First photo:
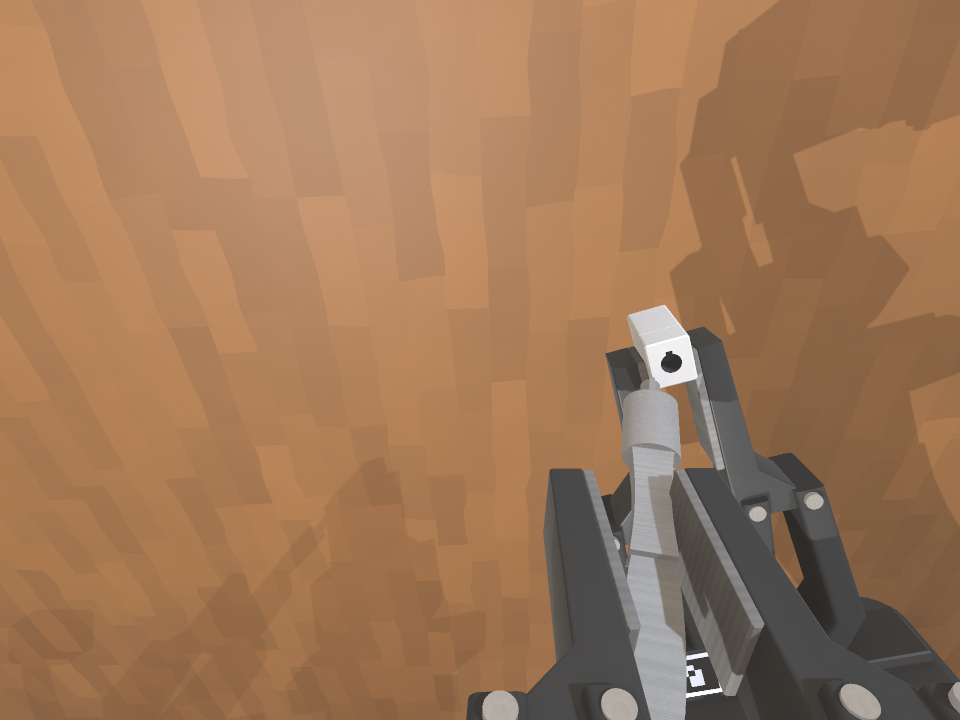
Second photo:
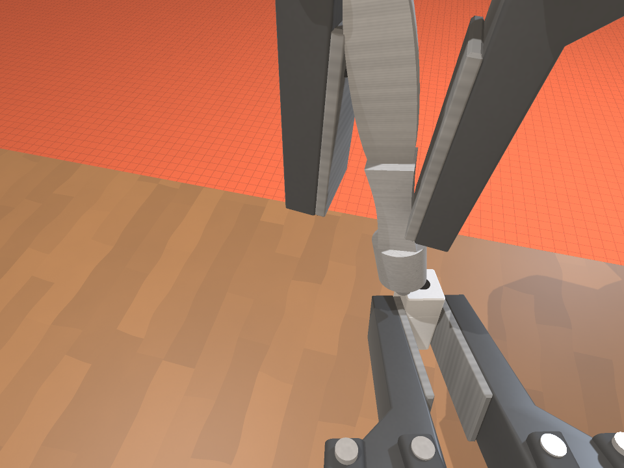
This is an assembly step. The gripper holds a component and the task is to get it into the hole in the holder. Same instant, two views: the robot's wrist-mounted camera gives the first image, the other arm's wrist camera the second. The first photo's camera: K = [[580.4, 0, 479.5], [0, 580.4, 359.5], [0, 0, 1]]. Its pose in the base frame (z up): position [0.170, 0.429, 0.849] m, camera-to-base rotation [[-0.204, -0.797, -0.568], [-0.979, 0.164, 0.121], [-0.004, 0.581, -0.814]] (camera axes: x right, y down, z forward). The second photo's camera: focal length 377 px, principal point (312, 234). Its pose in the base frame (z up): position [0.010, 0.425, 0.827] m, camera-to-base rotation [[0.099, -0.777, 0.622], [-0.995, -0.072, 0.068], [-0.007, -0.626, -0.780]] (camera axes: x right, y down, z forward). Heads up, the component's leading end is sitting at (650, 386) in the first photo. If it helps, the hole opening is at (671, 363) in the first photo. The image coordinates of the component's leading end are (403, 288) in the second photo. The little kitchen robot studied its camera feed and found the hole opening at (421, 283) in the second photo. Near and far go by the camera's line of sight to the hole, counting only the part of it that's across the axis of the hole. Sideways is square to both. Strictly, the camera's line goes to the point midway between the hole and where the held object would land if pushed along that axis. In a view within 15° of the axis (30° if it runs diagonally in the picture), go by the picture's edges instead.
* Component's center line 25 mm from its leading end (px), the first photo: (650, 459)
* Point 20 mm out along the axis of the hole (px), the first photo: (693, 398)
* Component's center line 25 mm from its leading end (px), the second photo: (398, 239)
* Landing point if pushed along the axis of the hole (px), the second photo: (402, 292)
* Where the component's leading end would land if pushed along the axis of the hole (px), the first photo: (648, 383)

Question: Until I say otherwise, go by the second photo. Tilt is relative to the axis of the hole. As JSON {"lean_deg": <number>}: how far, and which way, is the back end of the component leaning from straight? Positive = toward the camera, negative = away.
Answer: {"lean_deg": 17.6}

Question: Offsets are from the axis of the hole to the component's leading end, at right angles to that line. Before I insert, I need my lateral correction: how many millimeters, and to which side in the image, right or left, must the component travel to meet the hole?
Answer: 4.7 mm, right

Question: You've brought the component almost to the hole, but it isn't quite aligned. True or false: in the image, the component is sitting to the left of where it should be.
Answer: True

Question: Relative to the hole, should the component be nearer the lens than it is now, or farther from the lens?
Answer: Farther

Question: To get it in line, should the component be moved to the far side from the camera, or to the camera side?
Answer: To the far side from the camera, 6.1 mm.

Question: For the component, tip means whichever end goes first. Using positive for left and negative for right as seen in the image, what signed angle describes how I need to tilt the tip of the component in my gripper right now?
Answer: 7.9°

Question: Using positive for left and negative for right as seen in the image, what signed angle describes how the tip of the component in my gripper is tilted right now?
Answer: -7.9°

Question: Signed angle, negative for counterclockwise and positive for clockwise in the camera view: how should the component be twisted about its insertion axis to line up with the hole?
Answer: -18.9°

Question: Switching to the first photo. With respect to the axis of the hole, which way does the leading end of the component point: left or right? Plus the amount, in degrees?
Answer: 16.8° right

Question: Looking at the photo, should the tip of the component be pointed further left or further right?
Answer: It should be pointed further left.
